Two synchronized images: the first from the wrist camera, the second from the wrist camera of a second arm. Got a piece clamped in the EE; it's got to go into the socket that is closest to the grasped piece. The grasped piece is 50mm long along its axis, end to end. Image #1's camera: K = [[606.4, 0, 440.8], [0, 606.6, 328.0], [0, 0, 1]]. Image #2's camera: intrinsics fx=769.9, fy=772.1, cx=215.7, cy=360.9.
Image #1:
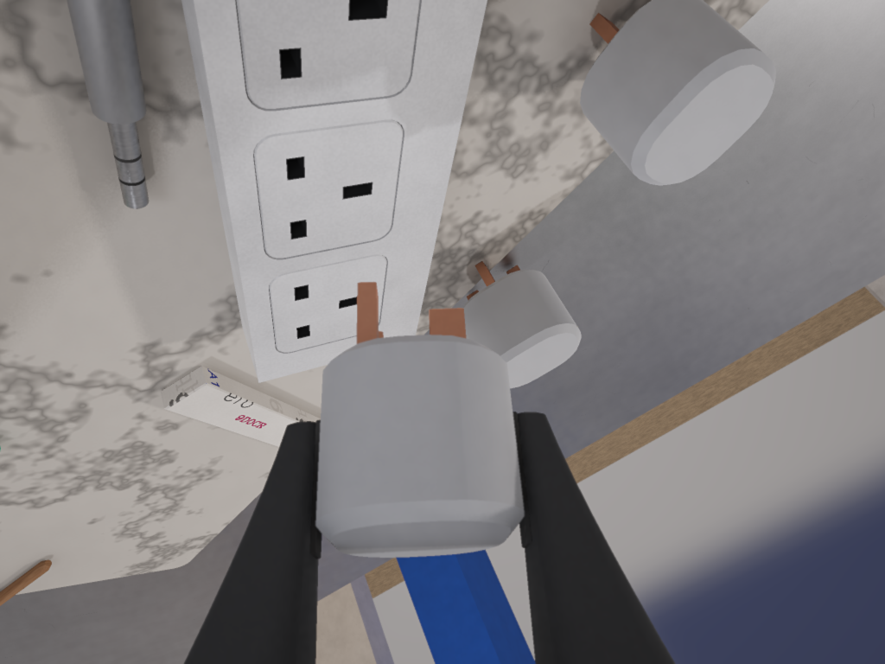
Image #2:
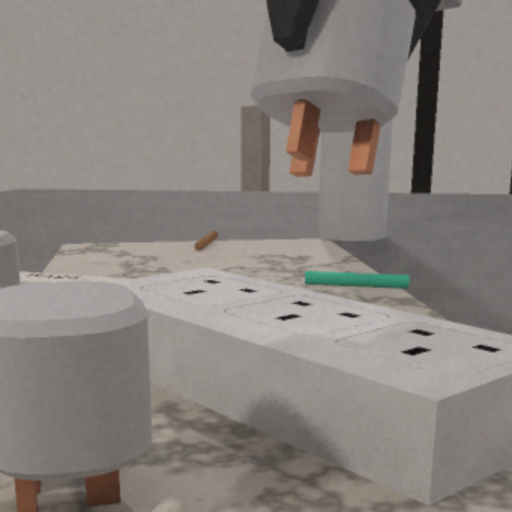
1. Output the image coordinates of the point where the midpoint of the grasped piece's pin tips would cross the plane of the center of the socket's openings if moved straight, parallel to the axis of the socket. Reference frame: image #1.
[347, 175]

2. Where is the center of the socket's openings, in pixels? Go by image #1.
[331, 195]

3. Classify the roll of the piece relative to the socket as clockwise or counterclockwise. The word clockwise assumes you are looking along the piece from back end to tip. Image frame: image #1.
Counterclockwise

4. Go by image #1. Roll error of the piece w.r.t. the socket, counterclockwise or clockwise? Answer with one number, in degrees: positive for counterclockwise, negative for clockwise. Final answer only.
9.2

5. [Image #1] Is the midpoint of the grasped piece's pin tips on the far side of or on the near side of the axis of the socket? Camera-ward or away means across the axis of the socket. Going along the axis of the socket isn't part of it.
Near side

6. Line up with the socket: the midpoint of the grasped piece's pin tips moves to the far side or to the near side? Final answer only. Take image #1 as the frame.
Far side

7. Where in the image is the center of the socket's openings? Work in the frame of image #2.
[304, 313]

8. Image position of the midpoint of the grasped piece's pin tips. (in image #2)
[312, 165]

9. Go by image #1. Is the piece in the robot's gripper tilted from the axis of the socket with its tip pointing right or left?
Right

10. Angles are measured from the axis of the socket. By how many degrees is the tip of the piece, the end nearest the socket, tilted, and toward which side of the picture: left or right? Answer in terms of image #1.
20.2° to the right

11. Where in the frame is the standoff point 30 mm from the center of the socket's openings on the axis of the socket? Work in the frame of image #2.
[307, 222]

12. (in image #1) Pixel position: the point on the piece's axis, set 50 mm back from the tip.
[421, 539]

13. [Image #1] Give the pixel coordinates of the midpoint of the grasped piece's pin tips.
[413, 312]

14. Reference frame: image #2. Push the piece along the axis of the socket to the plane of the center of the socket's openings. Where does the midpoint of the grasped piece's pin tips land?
[308, 319]

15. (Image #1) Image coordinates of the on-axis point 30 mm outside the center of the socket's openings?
[367, 276]

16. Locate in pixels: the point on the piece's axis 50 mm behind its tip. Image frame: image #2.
[341, 2]

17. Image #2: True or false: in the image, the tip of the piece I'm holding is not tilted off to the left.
False
